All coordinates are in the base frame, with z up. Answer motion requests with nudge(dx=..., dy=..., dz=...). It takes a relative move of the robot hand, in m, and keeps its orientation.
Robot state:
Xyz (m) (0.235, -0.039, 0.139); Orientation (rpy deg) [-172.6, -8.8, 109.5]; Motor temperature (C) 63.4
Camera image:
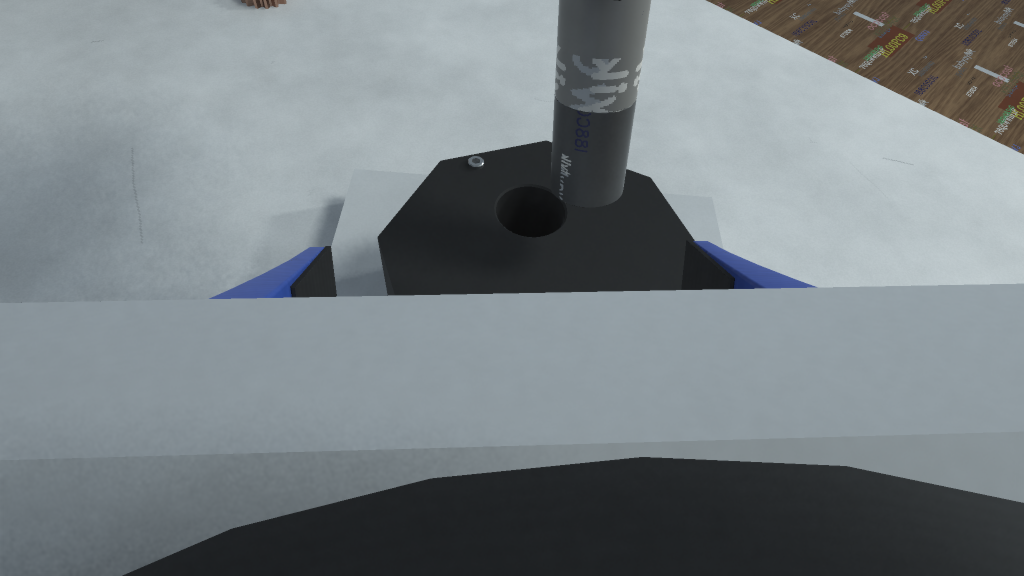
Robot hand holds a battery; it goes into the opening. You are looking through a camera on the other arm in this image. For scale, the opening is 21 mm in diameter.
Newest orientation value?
[-172.6, -8.8, 109.5]
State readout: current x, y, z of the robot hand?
(0.235, -0.039, 0.139)
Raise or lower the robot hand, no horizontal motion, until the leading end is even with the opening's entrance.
nudge(dx=0.000, dy=0.000, dz=-0.025)
